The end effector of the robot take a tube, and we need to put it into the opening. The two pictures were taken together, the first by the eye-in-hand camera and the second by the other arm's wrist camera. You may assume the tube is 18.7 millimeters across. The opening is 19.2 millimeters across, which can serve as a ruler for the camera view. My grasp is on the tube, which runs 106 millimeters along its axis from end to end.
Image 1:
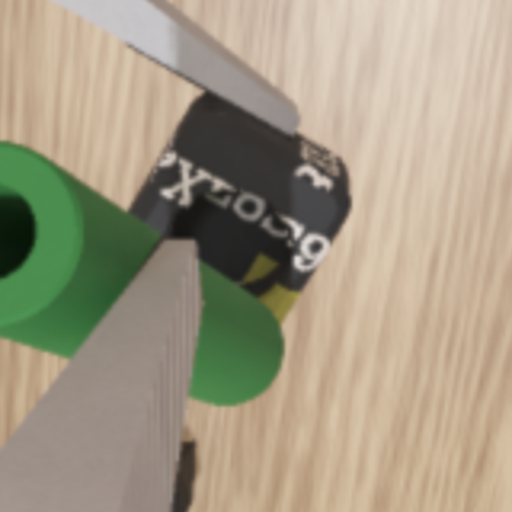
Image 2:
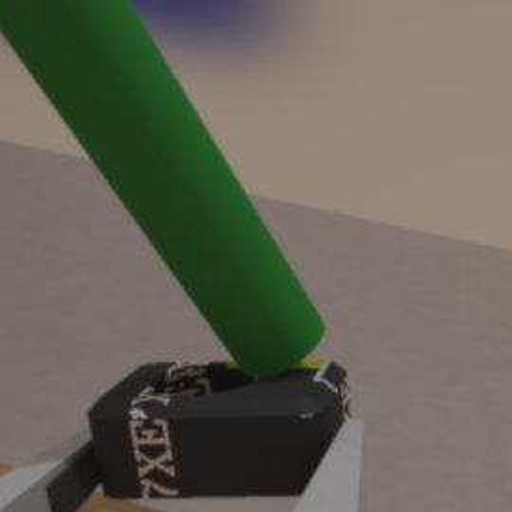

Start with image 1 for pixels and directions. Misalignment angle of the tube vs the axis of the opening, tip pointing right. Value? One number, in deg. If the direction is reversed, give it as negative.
+13.4
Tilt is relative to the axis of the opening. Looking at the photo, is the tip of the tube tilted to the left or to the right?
To the right.
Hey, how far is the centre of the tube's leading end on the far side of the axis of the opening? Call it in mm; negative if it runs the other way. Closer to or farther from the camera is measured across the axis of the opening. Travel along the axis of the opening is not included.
+15.2
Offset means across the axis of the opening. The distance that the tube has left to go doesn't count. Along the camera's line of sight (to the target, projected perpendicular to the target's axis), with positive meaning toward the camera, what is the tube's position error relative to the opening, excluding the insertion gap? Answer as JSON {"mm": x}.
{"mm": -15.2}
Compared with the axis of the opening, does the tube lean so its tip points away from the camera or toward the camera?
Away
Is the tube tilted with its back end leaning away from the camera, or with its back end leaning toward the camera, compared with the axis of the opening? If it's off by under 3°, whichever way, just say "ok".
Toward
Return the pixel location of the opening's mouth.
(229, 249)
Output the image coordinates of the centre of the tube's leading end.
(226, 348)
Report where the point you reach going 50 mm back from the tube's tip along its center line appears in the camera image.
(141, 307)
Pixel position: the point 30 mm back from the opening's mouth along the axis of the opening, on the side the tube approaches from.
(220, 311)
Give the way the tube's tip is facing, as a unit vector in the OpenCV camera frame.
[-0.01, 0.12, 0.99]
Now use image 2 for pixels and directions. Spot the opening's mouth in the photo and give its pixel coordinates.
(205, 378)
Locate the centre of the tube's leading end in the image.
(281, 343)
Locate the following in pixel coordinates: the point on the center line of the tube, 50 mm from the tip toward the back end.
(131, 115)
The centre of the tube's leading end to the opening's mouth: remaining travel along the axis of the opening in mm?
4.6 mm
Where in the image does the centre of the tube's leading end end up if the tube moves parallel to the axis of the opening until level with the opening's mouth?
(284, 366)
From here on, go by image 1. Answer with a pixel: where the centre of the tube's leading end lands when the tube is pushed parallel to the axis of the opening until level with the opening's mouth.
(228, 338)
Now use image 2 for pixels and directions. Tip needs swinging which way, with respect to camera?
Toward the camera.
